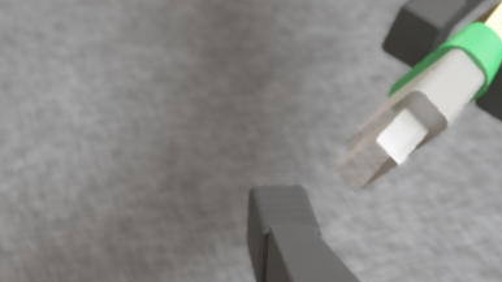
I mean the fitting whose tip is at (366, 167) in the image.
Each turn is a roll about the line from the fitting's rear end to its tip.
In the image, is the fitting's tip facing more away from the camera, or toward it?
toward

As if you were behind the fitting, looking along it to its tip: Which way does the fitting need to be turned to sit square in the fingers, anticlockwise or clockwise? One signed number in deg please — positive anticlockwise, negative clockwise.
-20
